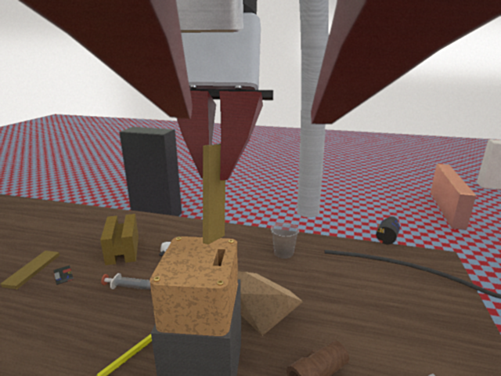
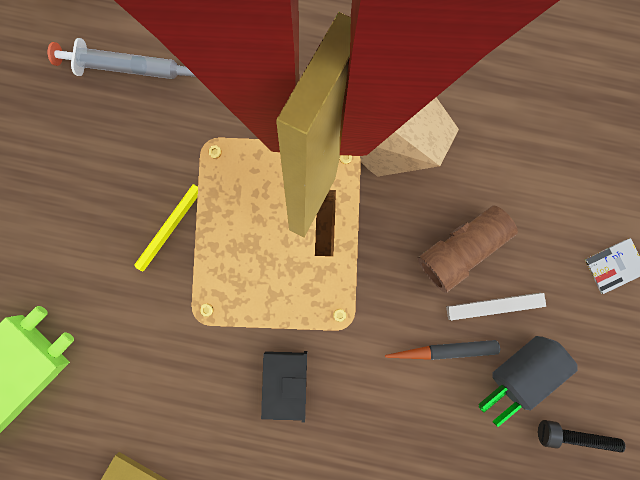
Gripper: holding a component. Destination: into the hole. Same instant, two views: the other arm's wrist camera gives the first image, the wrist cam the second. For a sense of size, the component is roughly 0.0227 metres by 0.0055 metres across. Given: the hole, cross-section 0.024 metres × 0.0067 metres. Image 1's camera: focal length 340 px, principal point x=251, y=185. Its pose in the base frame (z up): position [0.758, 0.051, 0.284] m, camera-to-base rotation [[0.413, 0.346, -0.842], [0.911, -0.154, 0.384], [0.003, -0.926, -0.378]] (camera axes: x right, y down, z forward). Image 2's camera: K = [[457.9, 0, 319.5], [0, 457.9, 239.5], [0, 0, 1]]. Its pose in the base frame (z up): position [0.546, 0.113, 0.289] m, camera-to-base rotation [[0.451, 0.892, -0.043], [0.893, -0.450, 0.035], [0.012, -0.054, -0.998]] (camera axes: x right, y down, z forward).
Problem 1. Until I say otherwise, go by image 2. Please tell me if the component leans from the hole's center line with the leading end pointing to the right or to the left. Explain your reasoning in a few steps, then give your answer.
Leading end at x=312, y=204
50 mm back along its center line: x=317, y=139
If it were straight, that would be at x=311, y=174
The difference has a component of 6.1 px to the right
At about 4.53 px/mm, that's 6.1 / 4.53 = 1.3 mm
Its rear end leans asin(1.3 / 50) = 1° that way, so its leading end points to the left
Answer: Left
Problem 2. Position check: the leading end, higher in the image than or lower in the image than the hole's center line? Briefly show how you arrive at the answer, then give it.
Leading end at x=312, y=204, hole at x=325, y=222
Gap along the axis ≈ 13.6 mm
Pushed straight in, it lands at x=312, y=209
Its miss has a component of 13.4 px toward the top of the picture
Scale that way ≈ 2.78 px/mm
Offset = 13.4 / 2.78 = 4.8 mm
Answer: Higher
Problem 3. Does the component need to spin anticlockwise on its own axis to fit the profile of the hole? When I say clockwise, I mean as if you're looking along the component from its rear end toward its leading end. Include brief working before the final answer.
Across its leading end, its midline runs from x=305, y=200 to x=320, y=208
Matched to the hole, that would run from x=304, y=203 to x=320, y=204
So it's rolled about 25° clockwise
Answer: Yes
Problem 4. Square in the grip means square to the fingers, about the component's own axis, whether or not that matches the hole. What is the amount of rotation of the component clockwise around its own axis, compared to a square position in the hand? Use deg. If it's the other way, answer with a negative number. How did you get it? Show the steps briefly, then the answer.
Across its leading end, its midline runs from x=305, y=200 to x=320, y=208
Square in the fingers, that would run from x=304, y=203 to x=320, y=204
So it's rolled about 25° clockwise
Answer: 25
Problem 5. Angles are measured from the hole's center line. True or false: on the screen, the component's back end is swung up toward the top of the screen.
True
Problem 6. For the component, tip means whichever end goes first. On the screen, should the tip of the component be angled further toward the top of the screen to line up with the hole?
Yes
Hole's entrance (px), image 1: x=219, y=257
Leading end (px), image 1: x=213, y=239
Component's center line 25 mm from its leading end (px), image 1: x=214, y=209
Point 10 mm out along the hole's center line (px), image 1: x=218, y=246
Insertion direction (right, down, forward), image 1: [0.00, 0.93, 0.38]
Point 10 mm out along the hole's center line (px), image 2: x=326, y=220
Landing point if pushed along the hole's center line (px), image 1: x=214, y=253
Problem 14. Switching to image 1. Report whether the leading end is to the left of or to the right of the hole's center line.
Left
